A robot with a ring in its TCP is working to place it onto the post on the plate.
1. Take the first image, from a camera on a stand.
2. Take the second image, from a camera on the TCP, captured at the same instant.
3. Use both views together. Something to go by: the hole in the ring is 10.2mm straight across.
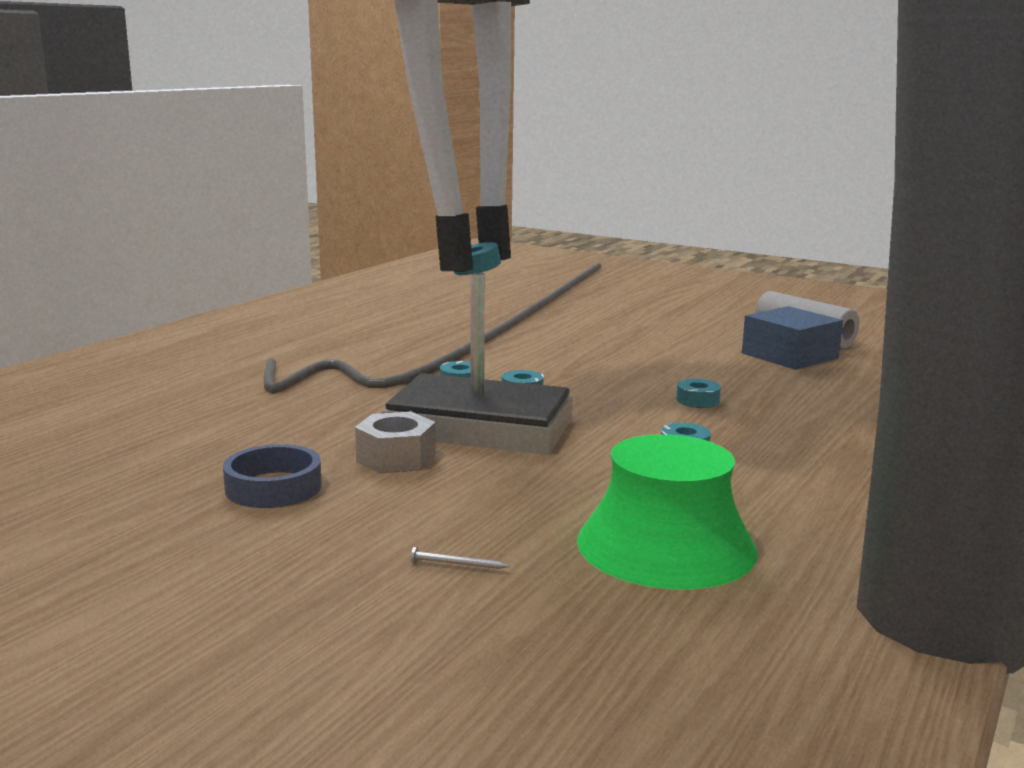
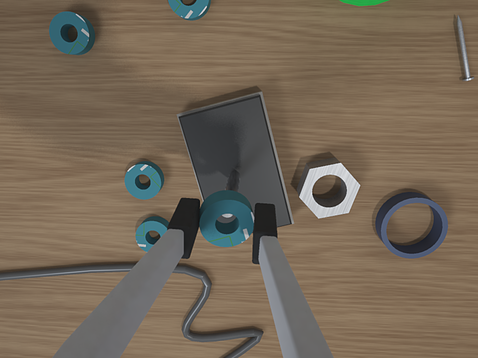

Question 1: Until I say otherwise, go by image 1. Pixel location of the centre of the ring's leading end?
(477, 267)

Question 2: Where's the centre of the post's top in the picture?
(477, 273)

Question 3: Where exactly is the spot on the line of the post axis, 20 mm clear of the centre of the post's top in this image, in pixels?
(477, 232)

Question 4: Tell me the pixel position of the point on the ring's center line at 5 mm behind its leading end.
(475, 257)

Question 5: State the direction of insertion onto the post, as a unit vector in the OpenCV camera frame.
[-0.01, 0.95, 0.31]

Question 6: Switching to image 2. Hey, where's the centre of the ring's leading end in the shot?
(225, 213)

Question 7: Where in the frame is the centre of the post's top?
(227, 210)

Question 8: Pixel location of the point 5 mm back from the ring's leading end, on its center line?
(226, 219)

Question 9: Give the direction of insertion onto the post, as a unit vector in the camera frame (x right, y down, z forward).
[0.04, -0.26, 0.96]

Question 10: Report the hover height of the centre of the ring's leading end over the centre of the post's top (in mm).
3

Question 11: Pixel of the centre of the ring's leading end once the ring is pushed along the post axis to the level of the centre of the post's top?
(226, 211)

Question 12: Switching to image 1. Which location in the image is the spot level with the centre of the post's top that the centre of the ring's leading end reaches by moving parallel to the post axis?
(477, 273)

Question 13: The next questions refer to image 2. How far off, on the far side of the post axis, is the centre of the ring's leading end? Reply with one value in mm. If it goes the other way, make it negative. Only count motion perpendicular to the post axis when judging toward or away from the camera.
0

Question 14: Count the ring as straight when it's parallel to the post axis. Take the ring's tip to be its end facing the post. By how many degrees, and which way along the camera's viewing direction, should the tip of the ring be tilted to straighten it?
8° away from the camera

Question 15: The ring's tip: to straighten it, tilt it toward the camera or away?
Away, by 8°.

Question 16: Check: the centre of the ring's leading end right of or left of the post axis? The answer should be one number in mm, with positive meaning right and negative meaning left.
0

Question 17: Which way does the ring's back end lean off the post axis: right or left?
Right

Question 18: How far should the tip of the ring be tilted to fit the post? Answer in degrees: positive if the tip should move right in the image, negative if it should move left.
+10°
